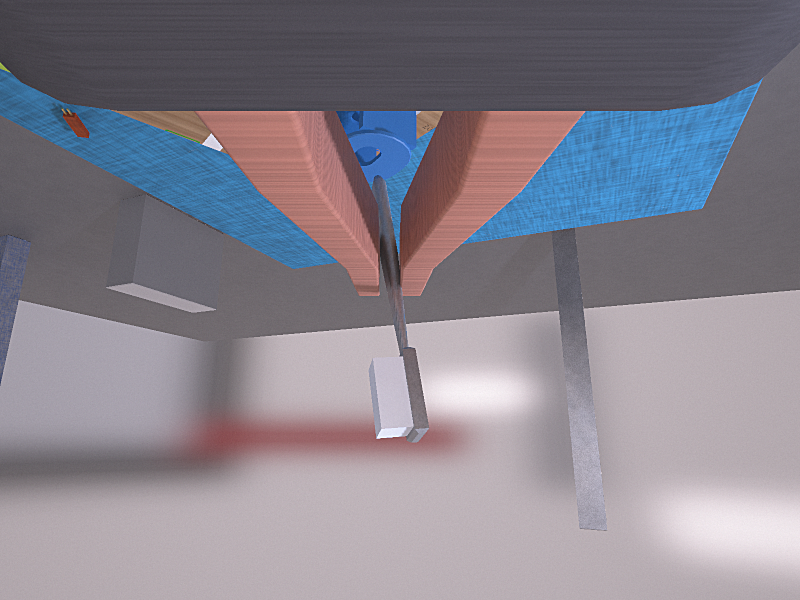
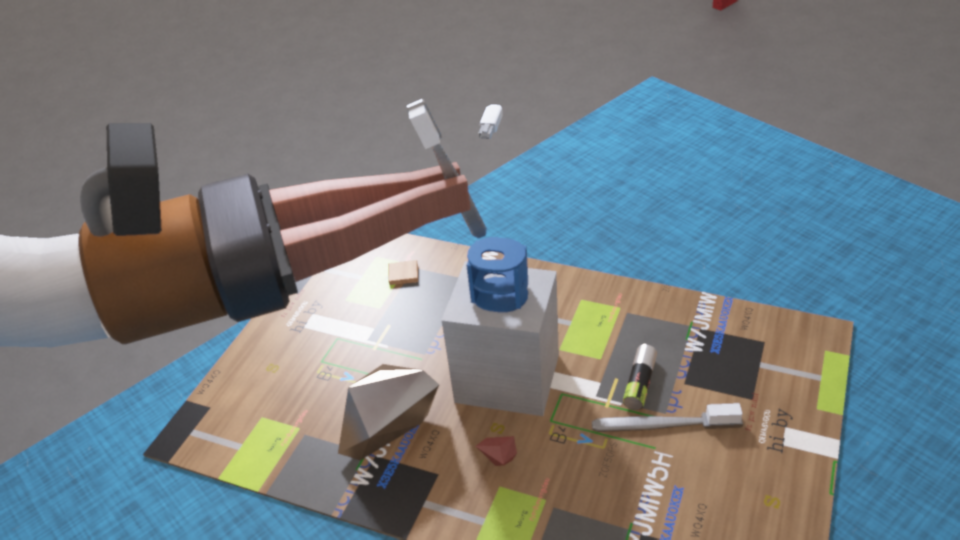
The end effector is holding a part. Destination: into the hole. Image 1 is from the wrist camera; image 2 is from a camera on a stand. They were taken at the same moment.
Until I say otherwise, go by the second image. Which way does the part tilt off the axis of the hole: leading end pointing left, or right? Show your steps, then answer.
Leading end at [481, 236]
50 mm back along its center line: [449, 173]
If it were straight, that would be at [474, 170]
The difference has a component of 25.3 px left
At about 1.7 px/mm, that's 25.3 / 1.7 = 14.9 mm
Its tail end leans asin(14.9 / 50) = 17° that way, so its leading end points right
Answer: right
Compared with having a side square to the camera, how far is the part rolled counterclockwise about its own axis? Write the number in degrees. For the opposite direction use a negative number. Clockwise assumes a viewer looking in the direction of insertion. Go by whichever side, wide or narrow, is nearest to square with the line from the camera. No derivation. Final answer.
-9
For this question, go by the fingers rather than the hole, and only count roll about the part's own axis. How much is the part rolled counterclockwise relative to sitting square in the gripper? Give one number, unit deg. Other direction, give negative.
-10
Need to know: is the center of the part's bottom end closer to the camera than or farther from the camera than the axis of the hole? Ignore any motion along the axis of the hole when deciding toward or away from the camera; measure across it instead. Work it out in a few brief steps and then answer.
The second image: leading end at [481, 236], hole at [492, 255]
The first image: leading end at [377, 180], hole at [365, 156]
Let g be the gap along the axis, d the offset away from the second image's camera, and s the offset to the right in the second image
s ≈ -5.7 mm
In the second image it looks 12.5 mm out along the axis: 0.76 g + 0.65 d = 12.5
In the first image it looks 4.6 mm across the axis (right is positive): 0.98 d - 0.21 s = 4.6
Solving: g = 13.5 mm, d = 3.5 mm
Answer: farther
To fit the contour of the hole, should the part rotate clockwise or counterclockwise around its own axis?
clockwise
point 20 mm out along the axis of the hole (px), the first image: [364, 201]
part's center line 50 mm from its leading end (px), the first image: [394, 289]
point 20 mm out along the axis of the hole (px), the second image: [490, 230]
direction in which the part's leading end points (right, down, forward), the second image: [0.37, 0.72, 0.59]
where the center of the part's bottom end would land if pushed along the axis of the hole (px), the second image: [483, 252]
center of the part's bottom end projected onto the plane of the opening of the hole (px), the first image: [377, 150]
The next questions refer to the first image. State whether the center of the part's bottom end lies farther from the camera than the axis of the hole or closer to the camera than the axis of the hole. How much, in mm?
closer, 4.8 mm
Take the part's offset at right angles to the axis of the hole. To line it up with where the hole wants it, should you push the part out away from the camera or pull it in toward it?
Push out
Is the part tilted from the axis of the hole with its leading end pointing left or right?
left
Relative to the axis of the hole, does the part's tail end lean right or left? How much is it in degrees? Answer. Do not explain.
right, 7°
